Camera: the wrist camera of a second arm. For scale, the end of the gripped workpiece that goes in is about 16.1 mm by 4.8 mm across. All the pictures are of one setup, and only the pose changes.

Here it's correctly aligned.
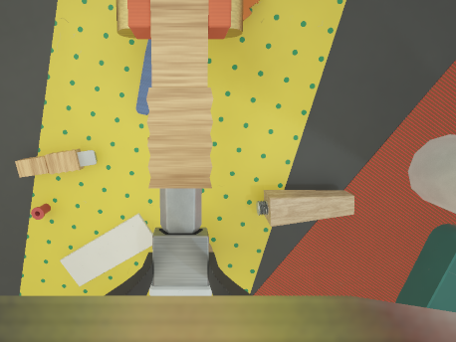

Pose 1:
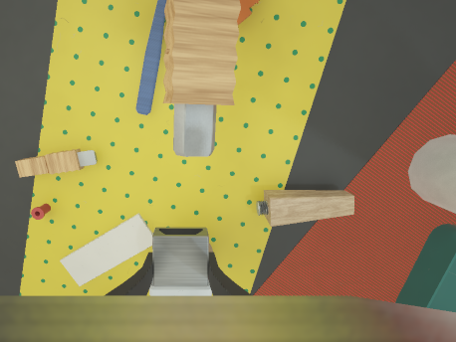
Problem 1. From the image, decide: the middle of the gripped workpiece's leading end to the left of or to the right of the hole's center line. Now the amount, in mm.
right, 5.6 mm
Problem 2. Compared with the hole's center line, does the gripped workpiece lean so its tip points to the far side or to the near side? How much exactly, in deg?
far side, 3.4 deg
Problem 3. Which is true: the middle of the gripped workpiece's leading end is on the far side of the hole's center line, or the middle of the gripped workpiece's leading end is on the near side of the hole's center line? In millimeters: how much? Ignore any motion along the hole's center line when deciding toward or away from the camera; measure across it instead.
near side, 0.1 mm
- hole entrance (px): [180, 231]
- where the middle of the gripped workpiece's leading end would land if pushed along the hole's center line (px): [195, 231]

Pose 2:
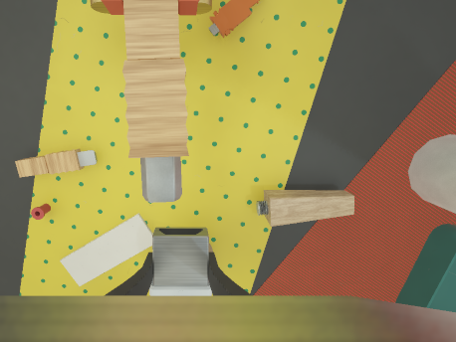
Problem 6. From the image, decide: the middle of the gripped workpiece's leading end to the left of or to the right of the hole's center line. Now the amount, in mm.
left, 7.2 mm
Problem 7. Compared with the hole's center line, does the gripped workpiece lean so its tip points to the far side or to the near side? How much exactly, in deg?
0.0 deg
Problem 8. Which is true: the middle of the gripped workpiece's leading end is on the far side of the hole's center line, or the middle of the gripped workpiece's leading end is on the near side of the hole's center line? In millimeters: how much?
far side, 6.7 mm
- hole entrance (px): [180, 231]
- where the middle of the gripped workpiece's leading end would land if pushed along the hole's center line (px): [162, 225]

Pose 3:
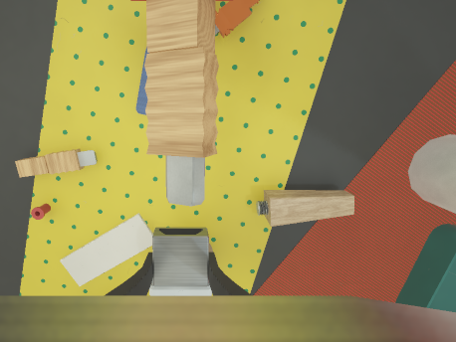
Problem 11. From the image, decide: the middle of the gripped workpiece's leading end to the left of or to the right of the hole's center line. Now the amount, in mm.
right, 0.6 mm
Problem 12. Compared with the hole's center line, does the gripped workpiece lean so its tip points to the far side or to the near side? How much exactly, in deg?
0.0 deg
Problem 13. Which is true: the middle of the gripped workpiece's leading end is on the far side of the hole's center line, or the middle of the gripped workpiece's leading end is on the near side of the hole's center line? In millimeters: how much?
near side, 1.5 mm
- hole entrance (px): [180, 231]
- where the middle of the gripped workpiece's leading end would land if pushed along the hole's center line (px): [182, 233]
